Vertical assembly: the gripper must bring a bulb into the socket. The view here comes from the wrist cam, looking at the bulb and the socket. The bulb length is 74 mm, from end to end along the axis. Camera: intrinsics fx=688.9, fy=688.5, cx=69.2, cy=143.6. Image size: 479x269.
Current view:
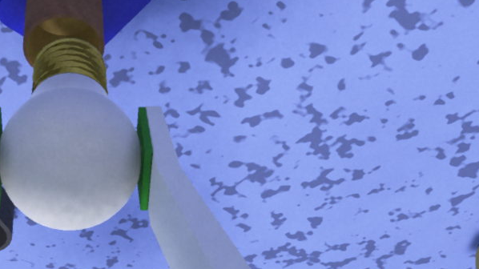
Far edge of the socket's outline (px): [63, 76]
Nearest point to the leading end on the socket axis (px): [63, 65]
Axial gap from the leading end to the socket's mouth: 10.1 mm
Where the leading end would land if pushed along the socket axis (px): [69, 50]

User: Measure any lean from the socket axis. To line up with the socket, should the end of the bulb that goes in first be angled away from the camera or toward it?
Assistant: toward
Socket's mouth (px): [63, 48]
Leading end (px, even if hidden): [69, 68]
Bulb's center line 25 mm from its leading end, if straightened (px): [69, 116]
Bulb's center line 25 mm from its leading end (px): [69, 106]
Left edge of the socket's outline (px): [26, 47]
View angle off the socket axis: 37 deg
